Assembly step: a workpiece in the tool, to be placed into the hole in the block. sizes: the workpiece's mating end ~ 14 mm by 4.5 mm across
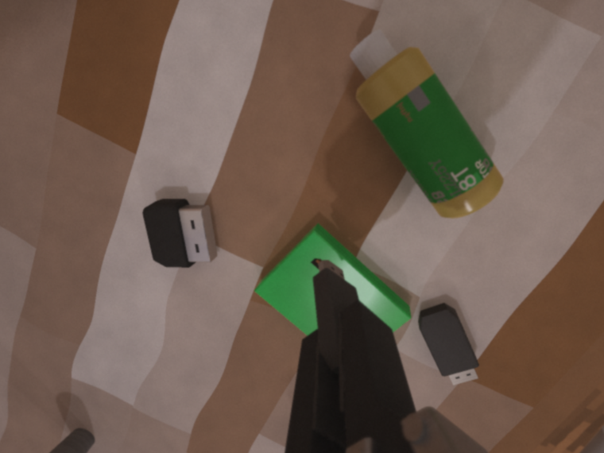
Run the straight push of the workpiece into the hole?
Not yet. Tilt the workpiece's rear end 20 degrees left and 11 degrees closer to the camera, pivoting on its leading end. Turn it 6 degrees counterclockwise, as seen from its rear end. Move the workpiece 3.3 mm left and 7.8 mm farther from the camera. Then slide it straight in.
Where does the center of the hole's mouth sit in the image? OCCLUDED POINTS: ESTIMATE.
(324, 268)
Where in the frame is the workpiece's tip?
(332, 267)
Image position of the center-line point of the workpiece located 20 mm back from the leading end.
(338, 303)
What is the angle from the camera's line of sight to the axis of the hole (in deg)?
31 degrees
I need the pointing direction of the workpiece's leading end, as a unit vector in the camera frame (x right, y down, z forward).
[-0.19, -0.52, 0.84]
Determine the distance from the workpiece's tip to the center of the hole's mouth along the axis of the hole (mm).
9.8 mm
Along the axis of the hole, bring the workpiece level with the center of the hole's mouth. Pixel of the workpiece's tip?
(335, 257)
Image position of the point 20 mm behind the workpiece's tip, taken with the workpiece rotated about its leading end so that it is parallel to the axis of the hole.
(324, 293)
